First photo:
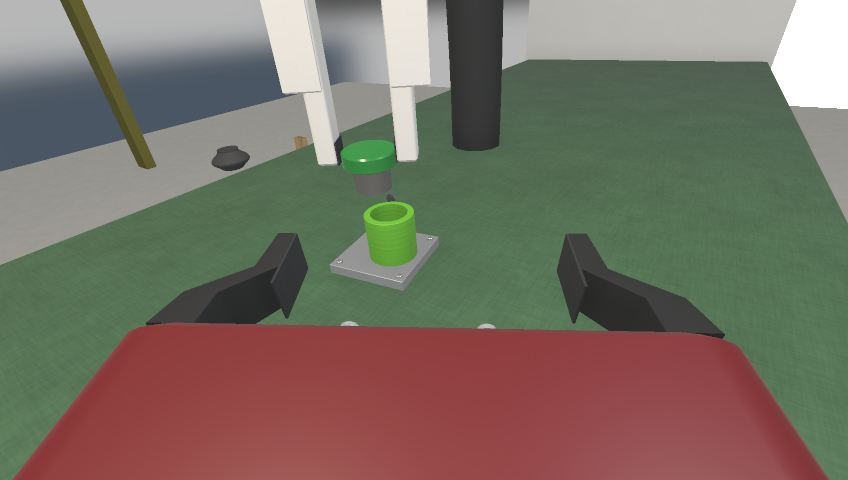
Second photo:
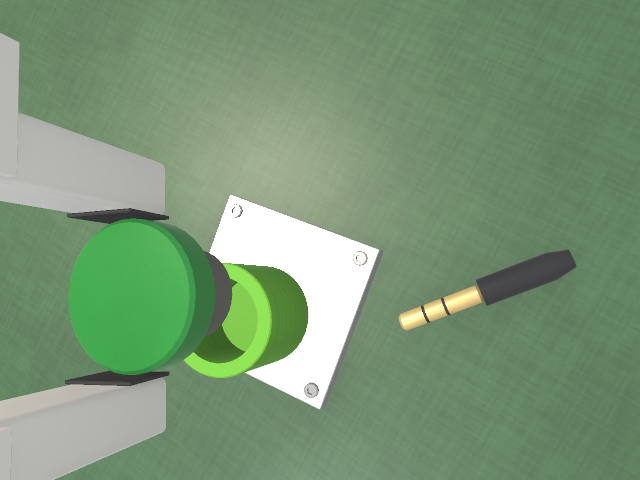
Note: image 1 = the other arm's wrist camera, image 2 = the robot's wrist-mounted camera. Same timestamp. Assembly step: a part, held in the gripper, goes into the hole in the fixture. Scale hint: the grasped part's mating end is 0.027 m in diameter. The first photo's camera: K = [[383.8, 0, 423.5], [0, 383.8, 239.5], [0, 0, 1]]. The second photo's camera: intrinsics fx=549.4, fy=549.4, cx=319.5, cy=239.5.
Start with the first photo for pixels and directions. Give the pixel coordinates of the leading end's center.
(374, 187)
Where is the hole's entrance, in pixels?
(388, 212)
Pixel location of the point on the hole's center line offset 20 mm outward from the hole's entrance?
(385, 187)
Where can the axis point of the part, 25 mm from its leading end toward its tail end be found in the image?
(369, 154)
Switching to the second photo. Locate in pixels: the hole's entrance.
(218, 319)
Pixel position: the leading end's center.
(193, 293)
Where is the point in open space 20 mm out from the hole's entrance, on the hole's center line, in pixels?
(184, 324)
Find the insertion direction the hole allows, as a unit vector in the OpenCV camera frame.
[0.31, 0.08, 0.95]
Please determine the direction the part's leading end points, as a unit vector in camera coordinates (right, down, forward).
[0.35, 0.07, 0.93]
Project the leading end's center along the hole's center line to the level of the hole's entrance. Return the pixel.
(224, 292)
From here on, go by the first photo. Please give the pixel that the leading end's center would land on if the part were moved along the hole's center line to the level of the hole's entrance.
(377, 211)
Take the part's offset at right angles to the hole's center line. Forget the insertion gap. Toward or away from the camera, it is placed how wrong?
Too far away from the camera
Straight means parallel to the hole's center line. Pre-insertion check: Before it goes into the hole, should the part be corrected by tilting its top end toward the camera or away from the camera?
Its top end should be tilted 3° away from the camera.
